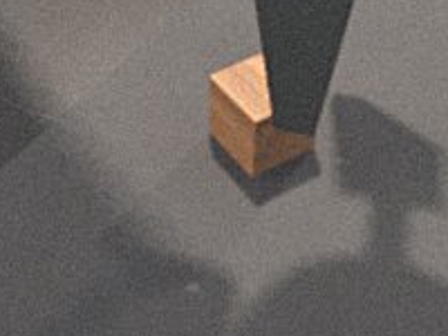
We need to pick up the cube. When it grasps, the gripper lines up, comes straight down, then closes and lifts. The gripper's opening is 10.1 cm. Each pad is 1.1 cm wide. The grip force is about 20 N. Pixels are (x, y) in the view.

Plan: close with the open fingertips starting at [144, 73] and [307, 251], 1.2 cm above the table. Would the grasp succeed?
No
